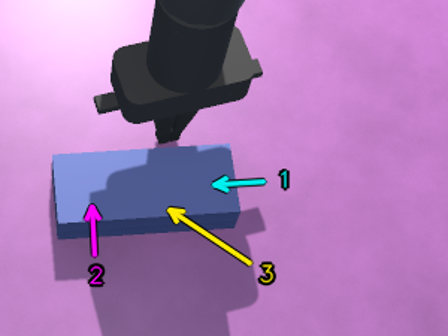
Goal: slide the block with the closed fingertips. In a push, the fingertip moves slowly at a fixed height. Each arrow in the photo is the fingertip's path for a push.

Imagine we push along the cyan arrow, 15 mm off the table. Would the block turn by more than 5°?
No.

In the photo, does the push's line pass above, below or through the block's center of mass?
Through it

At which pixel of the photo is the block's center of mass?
[143, 191]

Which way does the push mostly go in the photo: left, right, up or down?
left
